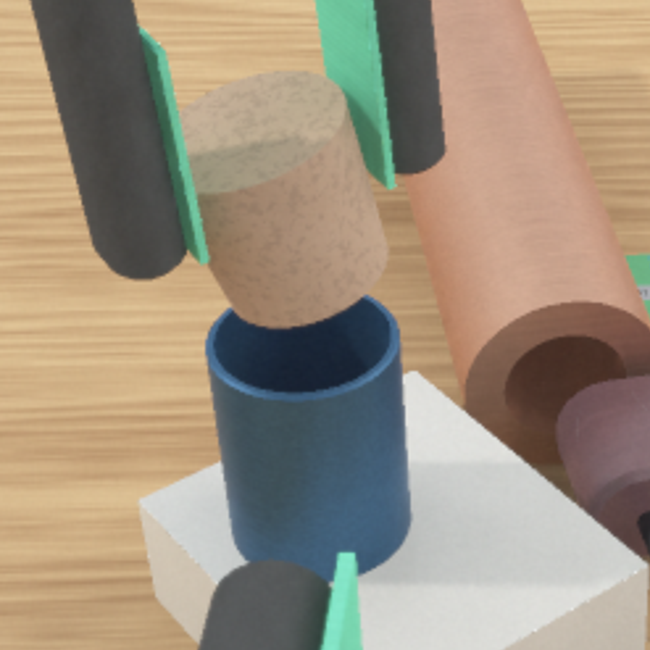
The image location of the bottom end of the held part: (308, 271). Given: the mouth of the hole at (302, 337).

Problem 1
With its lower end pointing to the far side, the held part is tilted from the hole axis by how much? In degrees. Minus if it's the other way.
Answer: 1
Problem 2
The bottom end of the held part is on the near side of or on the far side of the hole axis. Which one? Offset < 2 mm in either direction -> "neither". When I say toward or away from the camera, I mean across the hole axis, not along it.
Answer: near side
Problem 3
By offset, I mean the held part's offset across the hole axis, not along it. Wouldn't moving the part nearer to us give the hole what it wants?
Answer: No
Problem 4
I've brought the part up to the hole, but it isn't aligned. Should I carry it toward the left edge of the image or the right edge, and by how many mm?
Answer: The left edge, 1.6 mm
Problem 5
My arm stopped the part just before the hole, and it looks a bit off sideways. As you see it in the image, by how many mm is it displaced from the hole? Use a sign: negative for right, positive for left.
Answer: -1.6 mm
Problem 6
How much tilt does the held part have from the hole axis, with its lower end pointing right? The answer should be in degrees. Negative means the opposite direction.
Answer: 14
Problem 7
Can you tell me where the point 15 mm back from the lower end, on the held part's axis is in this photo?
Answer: (270, 182)
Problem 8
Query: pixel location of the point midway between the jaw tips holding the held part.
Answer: (275, 200)
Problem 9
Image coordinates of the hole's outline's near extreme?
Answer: (308, 392)
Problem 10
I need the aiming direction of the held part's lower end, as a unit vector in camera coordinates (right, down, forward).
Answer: [0.23, 0.70, 0.68]
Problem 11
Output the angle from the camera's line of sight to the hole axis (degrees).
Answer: 53
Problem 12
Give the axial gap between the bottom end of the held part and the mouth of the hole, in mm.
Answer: 14.0
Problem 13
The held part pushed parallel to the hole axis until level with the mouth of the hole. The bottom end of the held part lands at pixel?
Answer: (316, 354)
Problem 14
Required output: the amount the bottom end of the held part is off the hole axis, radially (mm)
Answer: 4.5
